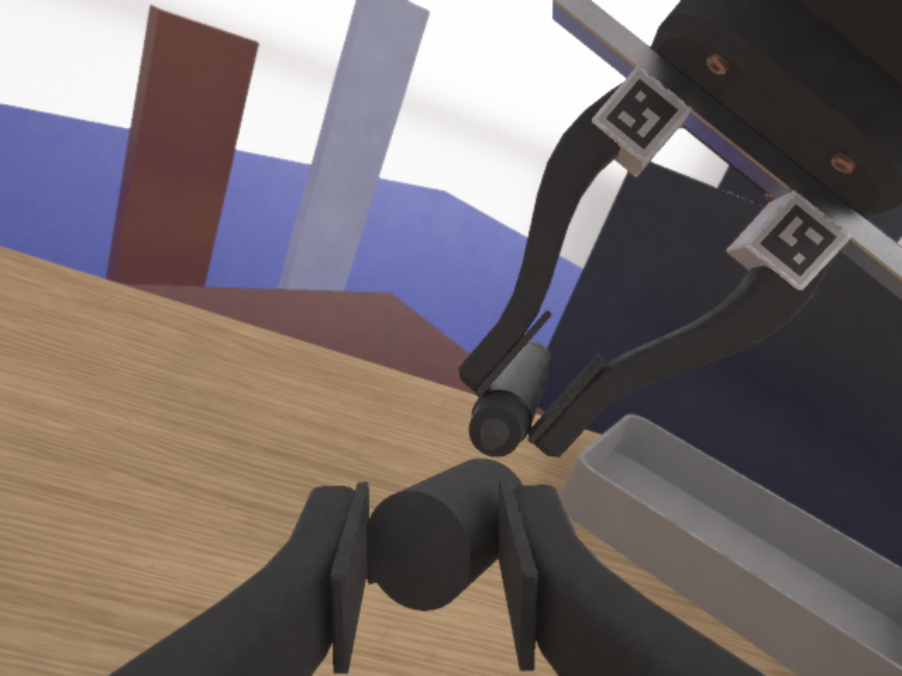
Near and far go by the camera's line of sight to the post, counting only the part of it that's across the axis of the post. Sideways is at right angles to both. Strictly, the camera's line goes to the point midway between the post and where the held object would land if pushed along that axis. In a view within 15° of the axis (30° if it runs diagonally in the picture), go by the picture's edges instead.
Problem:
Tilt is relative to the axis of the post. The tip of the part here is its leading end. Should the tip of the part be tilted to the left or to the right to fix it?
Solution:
The tip should be tilted to the left.
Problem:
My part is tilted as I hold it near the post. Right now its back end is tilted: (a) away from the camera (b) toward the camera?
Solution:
b
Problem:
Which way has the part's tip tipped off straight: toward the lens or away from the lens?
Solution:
Away from the lens, by 5°.
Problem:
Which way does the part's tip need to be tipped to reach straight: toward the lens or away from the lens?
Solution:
Toward the lens, by 5°.
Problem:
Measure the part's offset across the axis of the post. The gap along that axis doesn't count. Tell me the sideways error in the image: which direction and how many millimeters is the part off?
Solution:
Right, 5 mm
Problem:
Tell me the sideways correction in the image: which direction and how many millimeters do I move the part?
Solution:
Left, 5 mm
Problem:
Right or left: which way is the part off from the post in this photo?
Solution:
It's off to the right.
